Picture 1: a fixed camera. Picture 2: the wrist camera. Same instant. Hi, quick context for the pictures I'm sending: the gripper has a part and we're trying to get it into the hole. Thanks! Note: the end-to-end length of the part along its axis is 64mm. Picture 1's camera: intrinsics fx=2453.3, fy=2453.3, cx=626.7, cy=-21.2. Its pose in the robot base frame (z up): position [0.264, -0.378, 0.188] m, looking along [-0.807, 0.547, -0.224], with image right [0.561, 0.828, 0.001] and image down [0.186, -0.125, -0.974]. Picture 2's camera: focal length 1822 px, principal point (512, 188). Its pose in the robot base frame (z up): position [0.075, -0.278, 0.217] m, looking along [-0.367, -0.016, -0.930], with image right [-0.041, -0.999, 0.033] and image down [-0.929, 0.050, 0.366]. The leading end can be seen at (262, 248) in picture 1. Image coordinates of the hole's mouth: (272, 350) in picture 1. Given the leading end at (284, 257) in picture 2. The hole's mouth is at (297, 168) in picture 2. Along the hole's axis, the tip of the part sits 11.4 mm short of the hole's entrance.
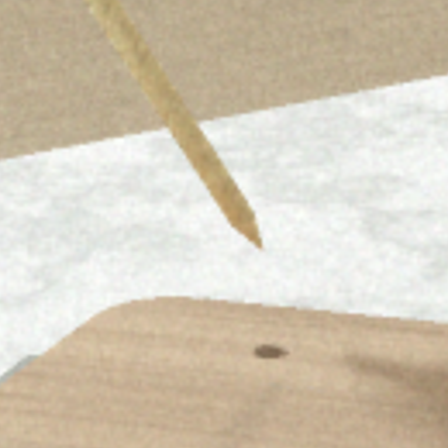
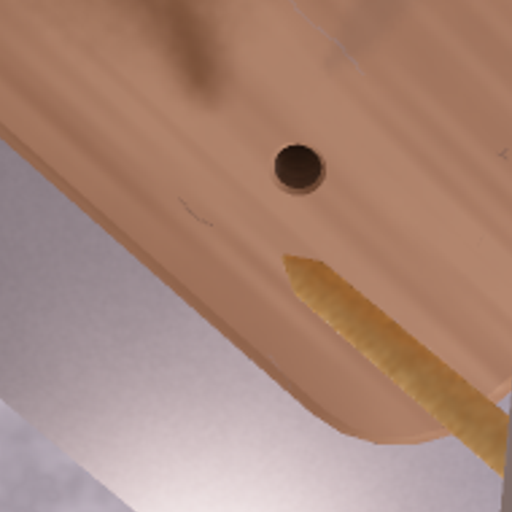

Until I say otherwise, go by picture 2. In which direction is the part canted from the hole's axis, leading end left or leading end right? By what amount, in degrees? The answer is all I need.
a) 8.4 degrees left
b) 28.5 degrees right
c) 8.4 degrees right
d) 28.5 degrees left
d
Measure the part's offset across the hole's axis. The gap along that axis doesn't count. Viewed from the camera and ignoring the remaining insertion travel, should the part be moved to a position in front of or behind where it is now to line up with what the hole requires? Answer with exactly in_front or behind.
in_front
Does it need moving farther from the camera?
No.
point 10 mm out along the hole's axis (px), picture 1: (270, 267)
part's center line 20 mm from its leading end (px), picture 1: (173, 112)
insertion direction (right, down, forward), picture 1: [0.00, 0.97, 0.22]
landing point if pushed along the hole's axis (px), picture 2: (296, 198)
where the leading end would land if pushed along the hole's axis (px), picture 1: (265, 343)
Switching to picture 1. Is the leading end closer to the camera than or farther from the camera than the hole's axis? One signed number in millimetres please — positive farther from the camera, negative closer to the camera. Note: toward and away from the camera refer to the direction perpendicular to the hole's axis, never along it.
2.4
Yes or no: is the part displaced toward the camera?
No
